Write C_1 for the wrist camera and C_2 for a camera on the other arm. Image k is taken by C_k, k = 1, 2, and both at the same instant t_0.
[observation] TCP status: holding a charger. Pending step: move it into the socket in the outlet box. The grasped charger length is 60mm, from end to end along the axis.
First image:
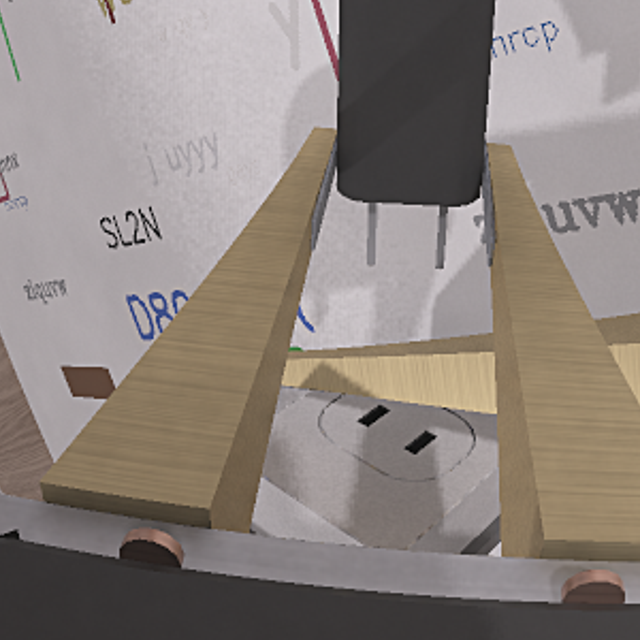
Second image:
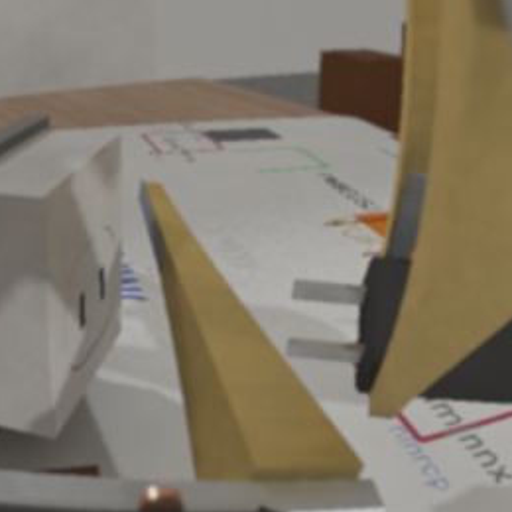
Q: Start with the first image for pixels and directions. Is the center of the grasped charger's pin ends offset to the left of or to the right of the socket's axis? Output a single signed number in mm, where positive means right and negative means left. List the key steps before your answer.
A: Leading end at (405, 260), socket at (396, 428)
Gap along the axis ≈ 41.3 mm
Pushed straight in, it lands at (390, 427)
Its miss has a component of 6.9 px left
Scale that way ≈ 4.73 px/mm
Offset = 6.9 / 4.73 = 1.5 mm
Final answer: -1.5
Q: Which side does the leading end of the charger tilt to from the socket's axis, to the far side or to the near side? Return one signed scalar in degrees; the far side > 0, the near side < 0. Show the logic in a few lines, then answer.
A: Leading end at (405, 260)
30 mm back along its center line: (412, 108)
If it were straight, that would be at (419, 110)
The difference has a component of 2.0 px to the far side
At about 2.02 px/mm, that's 2.0 / 2.02 = 1.0 mm
Its back end leans asin(1.0 / 30) = 2° that way, so its leading end points to the near side
Final answer: -2
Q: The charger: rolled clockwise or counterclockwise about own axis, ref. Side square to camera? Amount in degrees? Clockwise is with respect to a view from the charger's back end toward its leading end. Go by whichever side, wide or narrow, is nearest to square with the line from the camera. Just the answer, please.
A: Clockwise, 1 degree
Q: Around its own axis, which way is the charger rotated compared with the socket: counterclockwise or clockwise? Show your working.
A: Across its leading end, its midline runs from (368, 258) to (443, 262)
Matched to the socket, that would run from (376, 248) to (436, 272)
So it's rolled about 36° counterclockwise
Final answer: Counterclockwise
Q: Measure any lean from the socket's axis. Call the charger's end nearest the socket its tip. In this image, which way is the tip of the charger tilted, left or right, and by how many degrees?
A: Right, 2 degrees
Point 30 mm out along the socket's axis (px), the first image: (408, 311)
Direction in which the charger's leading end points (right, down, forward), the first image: [-0.04, 0.91, 0.41]
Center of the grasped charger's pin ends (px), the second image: (289, 317)
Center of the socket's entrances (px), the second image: (92, 296)
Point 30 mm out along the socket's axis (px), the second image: (233, 316)
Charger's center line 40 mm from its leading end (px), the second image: (477, 334)
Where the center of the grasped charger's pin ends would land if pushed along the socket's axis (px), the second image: (94, 291)
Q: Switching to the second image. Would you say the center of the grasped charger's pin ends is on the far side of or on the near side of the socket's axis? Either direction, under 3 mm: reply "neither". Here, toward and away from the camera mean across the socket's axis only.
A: neither
